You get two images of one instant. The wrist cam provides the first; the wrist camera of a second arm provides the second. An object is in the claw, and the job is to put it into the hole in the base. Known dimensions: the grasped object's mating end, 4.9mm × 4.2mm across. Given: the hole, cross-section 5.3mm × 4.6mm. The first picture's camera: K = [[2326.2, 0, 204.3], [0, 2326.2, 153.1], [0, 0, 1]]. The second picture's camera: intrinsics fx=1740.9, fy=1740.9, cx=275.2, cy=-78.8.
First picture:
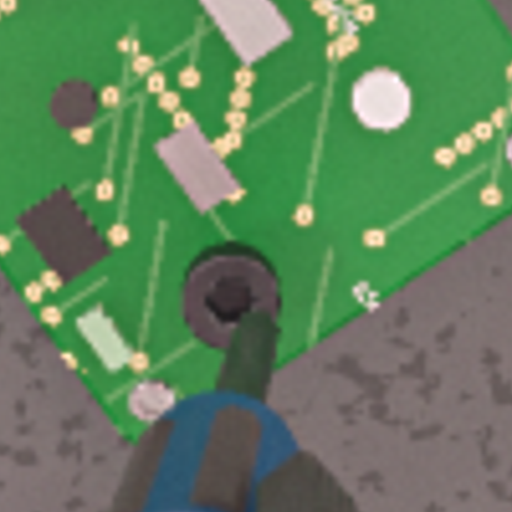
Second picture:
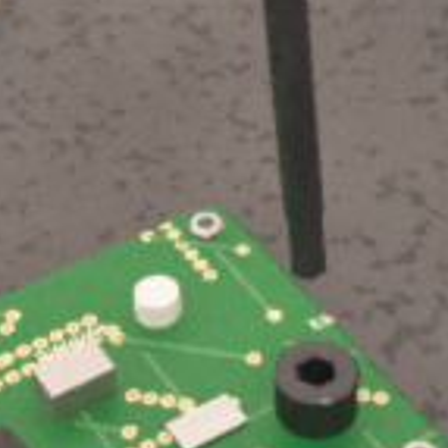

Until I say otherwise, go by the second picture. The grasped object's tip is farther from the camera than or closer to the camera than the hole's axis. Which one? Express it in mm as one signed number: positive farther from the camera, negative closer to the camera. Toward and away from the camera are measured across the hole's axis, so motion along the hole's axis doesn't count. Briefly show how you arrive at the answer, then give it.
The second picture: tip at (309, 268), hole at (316, 369)
The first picture: tip at (257, 330), hole at (230, 304)
Let g be the gap along the axis, d the offset away from the second picture's camera, and s the offset to the right in the second picture
s ≈ -1.1 mm
In the second picture it looks 12.0 mm out along the axis: 0.68 g + 0.73 d = 12.0
In the first picture it looks 2.7 mm across the axis (right is positive): 1.0 d = 2.7
Solving: g = 14.7 mm, d = 2.7 mm
So: 2.7
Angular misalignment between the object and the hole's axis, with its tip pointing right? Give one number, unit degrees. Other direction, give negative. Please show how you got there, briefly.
Tip at (309, 268)
30 mm back along its center line: (292, 84)
If it were straight, that would be at (310, 73)
The difference has a component of 17.3 px left
At about 8.85 px/mm, that's 17.3 / 8.85 = 2.0 mm
Its rear end leans asin(2.0 / 30) = 4° that way, so its tip points right
So: 4
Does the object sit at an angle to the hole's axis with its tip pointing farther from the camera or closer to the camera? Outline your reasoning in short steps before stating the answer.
Tip at (309, 268)
30 mm back along its center line: (292, 84)
If it were straight, that would be at (310, 73)
The difference has a component of 10.1 px closer to the camera
At about 5.46 px/mm, that's 10.1 / 5.46 = 1.8 mm
Its rear end leans asin(1.8 / 30) = 3° that way, so its tip points farther from the camera
So: farther
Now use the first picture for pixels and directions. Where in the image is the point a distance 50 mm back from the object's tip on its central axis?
(224, 453)
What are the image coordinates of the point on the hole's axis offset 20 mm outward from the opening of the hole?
(230, 354)
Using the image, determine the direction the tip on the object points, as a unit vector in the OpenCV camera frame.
[0.07, -0.12, 0.99]
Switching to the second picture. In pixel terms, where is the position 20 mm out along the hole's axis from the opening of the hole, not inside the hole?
(318, 251)
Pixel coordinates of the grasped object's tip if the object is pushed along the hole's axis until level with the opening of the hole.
(308, 352)
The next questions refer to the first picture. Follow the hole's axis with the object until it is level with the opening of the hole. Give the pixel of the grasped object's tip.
(255, 294)
